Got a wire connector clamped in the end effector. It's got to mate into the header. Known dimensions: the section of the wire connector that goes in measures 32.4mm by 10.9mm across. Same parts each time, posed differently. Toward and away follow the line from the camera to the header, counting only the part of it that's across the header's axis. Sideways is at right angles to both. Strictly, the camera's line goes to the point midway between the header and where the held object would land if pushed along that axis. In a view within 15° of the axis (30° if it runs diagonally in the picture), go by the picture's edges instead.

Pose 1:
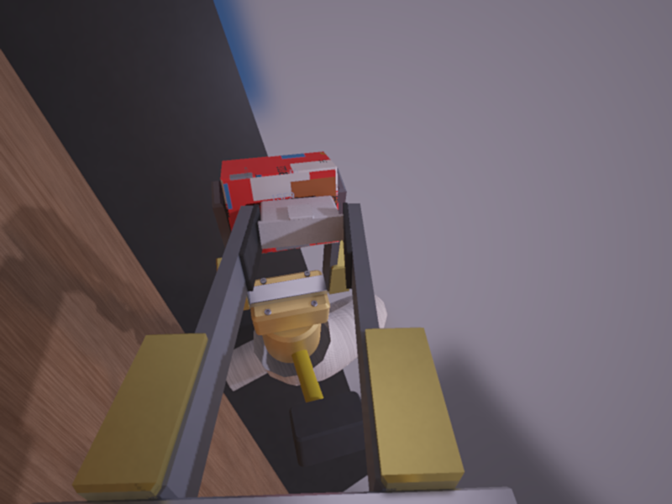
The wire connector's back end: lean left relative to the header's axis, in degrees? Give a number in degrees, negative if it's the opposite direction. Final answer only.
4
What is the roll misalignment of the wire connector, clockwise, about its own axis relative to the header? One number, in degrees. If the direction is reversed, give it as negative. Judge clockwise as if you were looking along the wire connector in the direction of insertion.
1
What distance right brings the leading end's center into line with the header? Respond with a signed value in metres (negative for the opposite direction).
-0.0068

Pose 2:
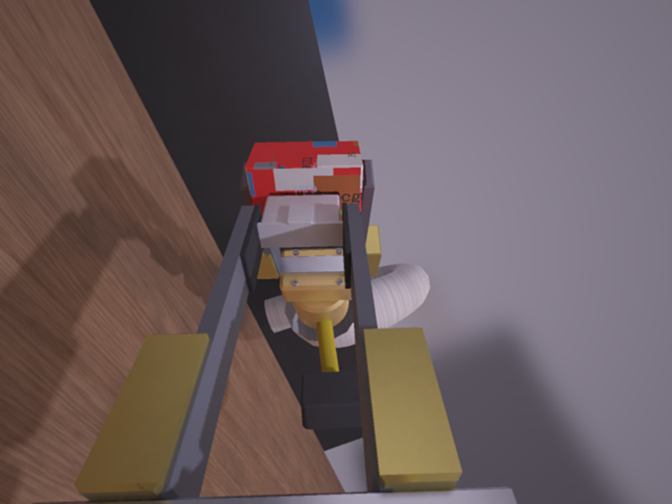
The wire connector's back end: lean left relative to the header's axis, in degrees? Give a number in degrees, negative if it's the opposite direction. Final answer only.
0
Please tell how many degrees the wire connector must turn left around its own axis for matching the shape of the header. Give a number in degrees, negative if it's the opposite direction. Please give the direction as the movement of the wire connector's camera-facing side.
0
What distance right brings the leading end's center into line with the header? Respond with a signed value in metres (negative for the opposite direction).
0.0000
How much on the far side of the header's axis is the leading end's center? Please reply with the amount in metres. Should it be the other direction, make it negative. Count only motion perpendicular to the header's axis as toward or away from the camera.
0.0000

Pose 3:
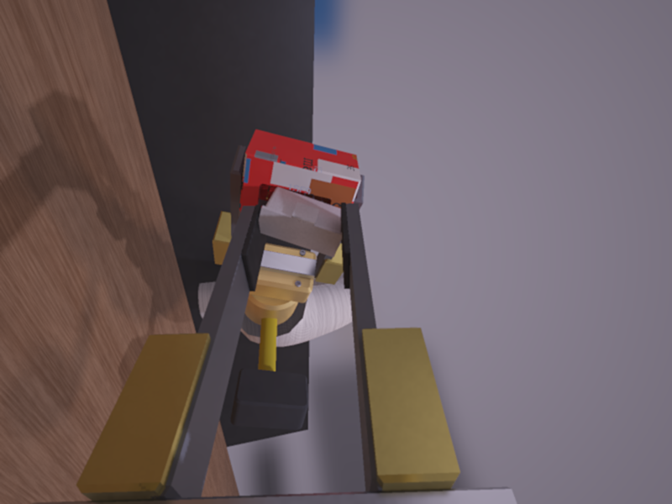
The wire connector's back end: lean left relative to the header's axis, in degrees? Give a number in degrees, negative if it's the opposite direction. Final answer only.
7
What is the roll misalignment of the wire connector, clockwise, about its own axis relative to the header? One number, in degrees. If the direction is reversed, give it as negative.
4
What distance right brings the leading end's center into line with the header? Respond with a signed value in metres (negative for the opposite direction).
-0.0063
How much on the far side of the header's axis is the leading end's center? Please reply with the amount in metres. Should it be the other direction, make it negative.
0.0009

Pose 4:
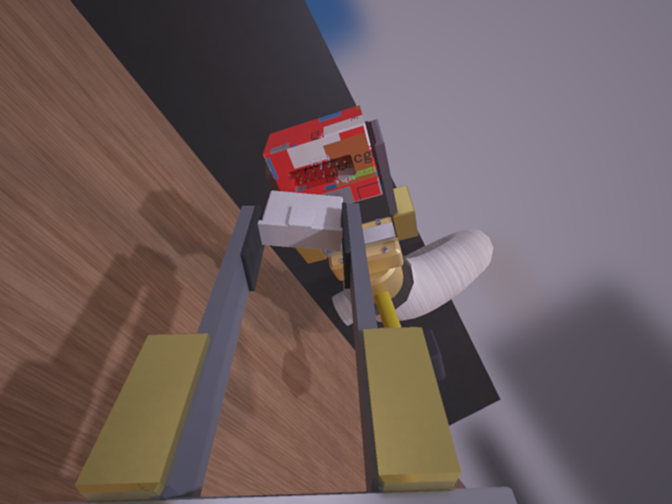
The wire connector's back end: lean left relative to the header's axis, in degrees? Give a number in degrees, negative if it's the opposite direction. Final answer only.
4
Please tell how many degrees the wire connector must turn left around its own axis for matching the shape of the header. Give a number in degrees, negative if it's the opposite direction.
21
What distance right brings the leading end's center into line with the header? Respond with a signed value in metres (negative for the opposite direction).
0.0068
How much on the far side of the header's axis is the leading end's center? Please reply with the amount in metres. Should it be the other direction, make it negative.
0.0037

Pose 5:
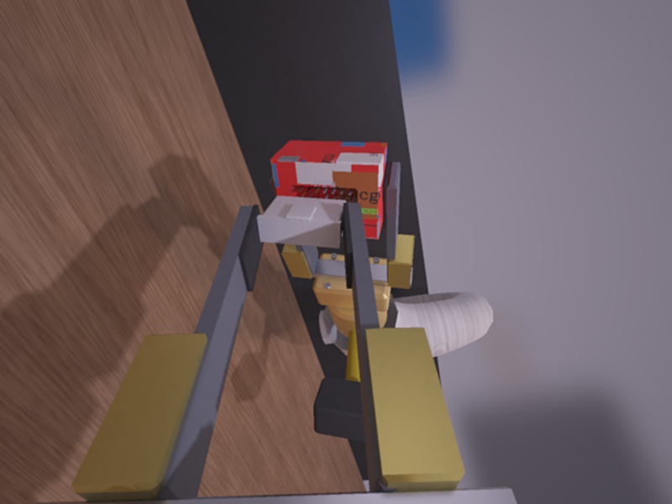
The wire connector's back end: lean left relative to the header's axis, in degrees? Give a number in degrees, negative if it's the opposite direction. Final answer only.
-2
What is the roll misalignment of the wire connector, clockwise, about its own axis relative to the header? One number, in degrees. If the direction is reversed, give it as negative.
2
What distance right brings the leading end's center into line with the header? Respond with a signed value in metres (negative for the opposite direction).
0.0026
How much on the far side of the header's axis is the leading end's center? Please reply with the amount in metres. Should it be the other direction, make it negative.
0.0031

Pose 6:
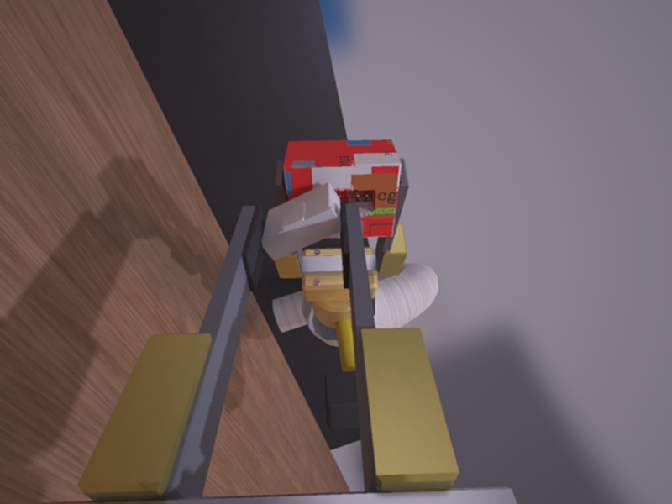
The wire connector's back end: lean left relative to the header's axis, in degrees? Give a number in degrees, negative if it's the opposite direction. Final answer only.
0
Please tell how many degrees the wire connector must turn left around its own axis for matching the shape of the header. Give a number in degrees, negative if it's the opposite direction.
-27
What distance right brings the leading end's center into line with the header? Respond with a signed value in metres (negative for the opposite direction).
0.0167
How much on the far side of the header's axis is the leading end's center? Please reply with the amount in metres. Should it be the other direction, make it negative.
0.0011

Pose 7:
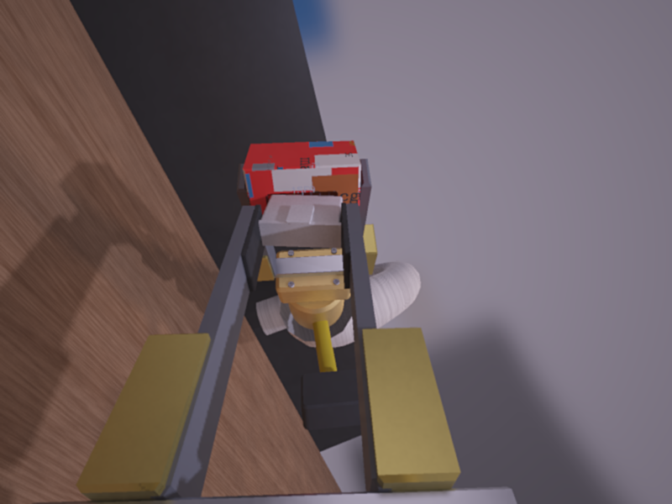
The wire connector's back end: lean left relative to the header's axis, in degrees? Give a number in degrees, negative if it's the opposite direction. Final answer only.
8
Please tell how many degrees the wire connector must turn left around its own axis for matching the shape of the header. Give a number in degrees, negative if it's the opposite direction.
0
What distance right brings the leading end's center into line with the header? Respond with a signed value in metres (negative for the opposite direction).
-0.0022
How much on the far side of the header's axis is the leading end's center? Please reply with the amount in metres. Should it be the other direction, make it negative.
-0.0003

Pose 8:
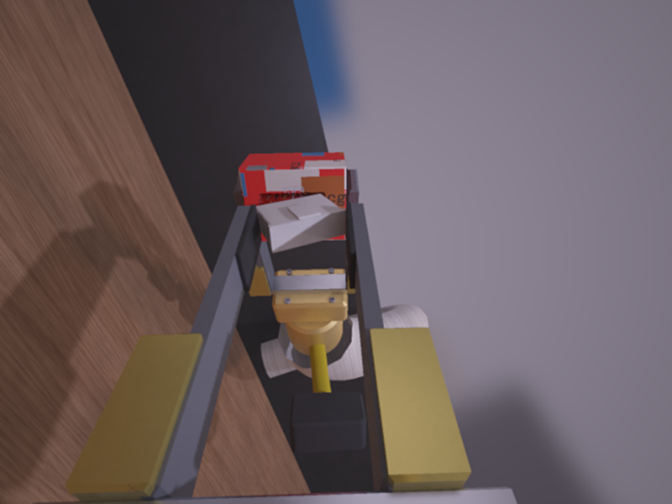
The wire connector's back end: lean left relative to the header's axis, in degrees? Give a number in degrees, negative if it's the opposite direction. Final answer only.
-25
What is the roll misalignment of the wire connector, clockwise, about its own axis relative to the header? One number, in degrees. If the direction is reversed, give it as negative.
0
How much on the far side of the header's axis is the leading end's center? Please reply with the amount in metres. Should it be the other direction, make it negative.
-0.0022
